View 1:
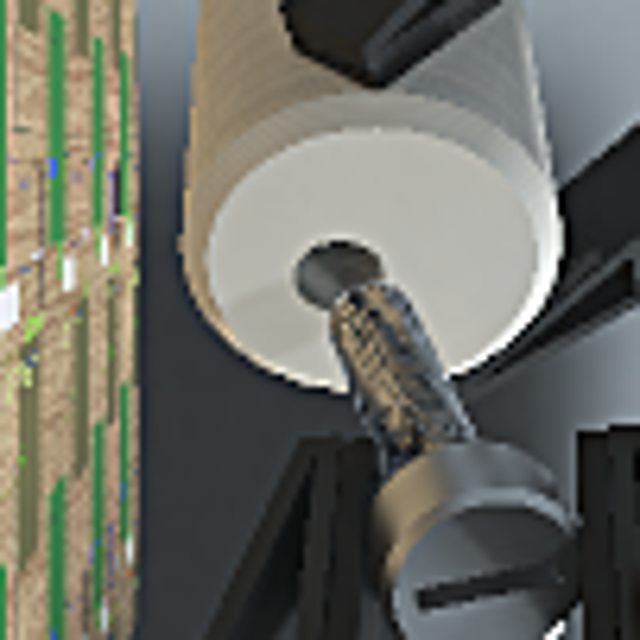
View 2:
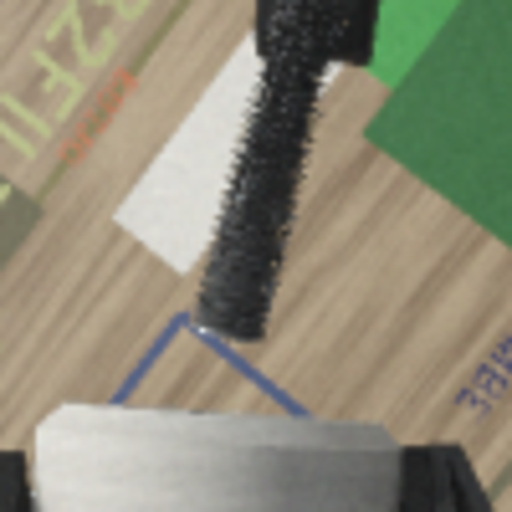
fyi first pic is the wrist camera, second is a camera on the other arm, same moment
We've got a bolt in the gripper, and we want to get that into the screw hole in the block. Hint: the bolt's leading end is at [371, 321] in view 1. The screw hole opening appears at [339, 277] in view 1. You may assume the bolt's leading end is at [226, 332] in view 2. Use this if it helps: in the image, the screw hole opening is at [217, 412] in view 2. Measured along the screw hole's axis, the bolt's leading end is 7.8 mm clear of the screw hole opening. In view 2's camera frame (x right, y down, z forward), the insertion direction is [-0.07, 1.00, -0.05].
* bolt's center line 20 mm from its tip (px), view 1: [417, 426]
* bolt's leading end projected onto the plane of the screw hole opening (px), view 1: [369, 267]
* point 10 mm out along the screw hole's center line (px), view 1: [341, 346]

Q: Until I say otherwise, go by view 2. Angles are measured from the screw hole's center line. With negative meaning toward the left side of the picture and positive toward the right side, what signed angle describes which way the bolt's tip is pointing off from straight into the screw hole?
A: -10°

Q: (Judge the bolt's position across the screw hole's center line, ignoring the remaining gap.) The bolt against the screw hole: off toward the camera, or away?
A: toward the camera

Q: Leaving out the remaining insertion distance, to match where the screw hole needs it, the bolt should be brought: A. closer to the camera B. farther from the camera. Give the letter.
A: B

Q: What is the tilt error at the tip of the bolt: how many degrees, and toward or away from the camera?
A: 13° away from the camera
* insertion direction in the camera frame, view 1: [-0.13, -0.60, 0.79]
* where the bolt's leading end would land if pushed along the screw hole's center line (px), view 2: [220, 412]
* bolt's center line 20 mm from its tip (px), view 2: [278, 131]
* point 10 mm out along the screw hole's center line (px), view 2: [224, 310]
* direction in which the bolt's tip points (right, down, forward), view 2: [-0.25, 0.95, 0.15]

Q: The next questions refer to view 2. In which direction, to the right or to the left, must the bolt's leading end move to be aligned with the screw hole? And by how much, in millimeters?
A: 0 mm
